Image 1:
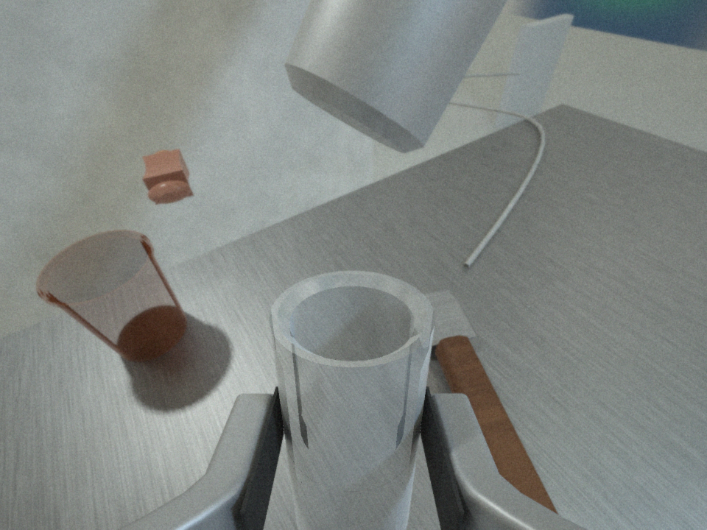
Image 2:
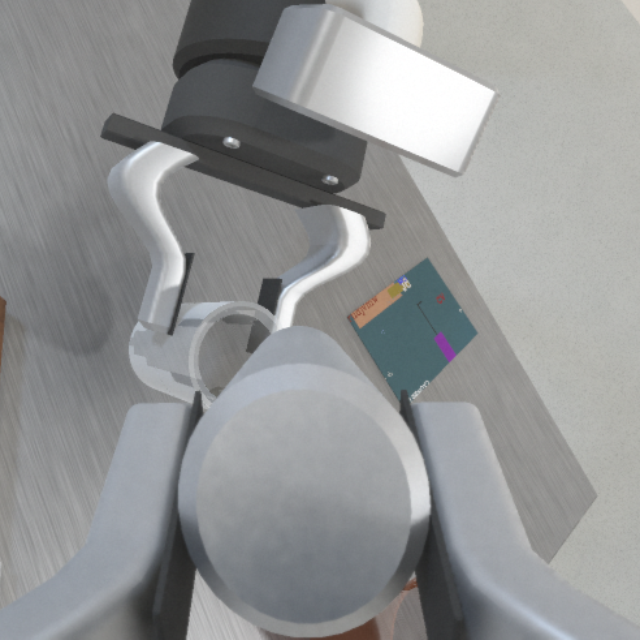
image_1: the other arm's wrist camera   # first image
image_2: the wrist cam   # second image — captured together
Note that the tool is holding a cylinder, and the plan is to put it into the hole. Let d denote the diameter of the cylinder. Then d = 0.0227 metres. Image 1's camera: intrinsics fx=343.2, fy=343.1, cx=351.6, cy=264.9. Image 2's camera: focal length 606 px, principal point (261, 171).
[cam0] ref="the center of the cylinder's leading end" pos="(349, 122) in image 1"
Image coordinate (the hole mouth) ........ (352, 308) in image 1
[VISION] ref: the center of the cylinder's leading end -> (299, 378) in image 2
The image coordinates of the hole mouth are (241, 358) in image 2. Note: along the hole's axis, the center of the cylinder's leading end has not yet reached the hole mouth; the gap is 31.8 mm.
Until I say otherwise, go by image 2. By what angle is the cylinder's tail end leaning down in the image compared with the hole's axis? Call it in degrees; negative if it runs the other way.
6

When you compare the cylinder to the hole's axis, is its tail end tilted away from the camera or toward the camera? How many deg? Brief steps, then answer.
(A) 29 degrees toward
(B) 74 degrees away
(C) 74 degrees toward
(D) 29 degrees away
Tip at (299, 378)
50 mm back along its center line: (300, 424)
If it were straight, that would be at (465, 410)
The difference has a component of 134.4 px toward the camera
At about 5.62 px/mm, that's 134.4 / 5.62 = 23.9 mm
Its tail end leans asin(23.9 / 50) = 29° that way, so its tip points away from the camera
So: A

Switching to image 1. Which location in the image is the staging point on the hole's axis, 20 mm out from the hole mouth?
(352, 203)

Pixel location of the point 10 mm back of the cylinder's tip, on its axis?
(383, 53)

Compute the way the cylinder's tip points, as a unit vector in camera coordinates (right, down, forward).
[-0.47, 0.84, 0.28]

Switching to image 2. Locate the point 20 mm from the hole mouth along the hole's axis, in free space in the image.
(275, 364)

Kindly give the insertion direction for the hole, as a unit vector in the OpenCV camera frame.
[-0.44, 0.20, 0.88]

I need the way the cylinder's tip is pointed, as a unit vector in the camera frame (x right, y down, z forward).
[0.06, 0.20, 0.98]

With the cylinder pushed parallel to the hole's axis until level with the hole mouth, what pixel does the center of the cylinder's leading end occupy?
(241, 367)

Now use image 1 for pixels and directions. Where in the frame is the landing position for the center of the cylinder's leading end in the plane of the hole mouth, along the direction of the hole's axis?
(350, 302)

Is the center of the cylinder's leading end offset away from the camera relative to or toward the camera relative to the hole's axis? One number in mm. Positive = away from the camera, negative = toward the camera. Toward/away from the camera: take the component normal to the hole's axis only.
2.2

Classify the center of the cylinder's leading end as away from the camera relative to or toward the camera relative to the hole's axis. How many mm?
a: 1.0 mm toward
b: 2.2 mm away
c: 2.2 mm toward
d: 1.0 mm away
b
